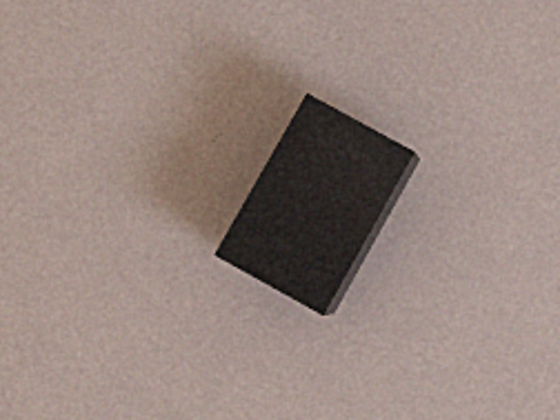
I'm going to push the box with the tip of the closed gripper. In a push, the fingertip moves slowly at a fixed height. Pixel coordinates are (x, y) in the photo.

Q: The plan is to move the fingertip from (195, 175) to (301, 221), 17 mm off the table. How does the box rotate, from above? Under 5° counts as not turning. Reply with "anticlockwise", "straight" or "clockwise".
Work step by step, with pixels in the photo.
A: In the photo, it goes mostly right.
The center of mass is at (320, 205).
The push's line passes below the center of mass.
Pushing right, below the center of mass, turns it counterclockwise.
Answer: anticlockwise
